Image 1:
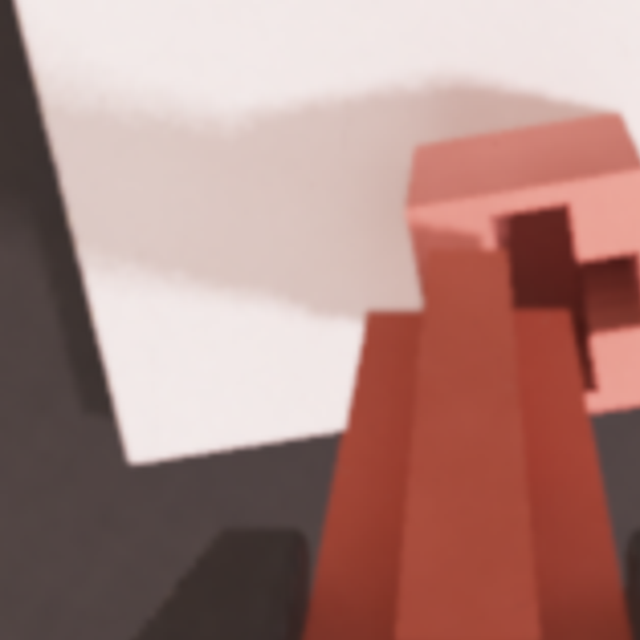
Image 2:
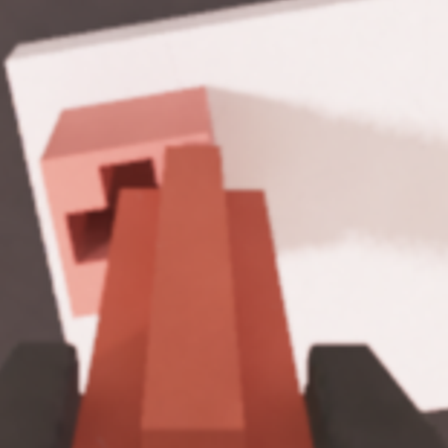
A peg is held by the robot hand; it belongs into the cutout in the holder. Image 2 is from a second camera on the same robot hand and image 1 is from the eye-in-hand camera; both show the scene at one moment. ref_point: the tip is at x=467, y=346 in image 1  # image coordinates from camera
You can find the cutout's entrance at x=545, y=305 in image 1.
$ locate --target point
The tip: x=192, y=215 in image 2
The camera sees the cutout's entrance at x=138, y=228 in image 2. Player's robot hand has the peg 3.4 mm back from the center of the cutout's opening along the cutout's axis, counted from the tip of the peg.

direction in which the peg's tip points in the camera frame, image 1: [0.00, -0.30, 0.95]
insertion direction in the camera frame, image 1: [0.00, -0.30, 0.95]
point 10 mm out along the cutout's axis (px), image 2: x=135, y=254
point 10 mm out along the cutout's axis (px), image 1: x=549, y=337
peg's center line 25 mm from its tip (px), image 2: x=192, y=285

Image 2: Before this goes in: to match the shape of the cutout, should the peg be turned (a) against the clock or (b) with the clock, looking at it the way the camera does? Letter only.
a

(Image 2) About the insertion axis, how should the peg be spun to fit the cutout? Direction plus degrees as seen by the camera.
CCW 9.7°

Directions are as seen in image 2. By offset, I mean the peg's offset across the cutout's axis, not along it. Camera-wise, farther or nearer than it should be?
Nearer

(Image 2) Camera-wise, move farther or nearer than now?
Farther
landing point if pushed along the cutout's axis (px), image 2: x=192, y=206
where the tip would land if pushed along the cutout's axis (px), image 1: x=467, y=335
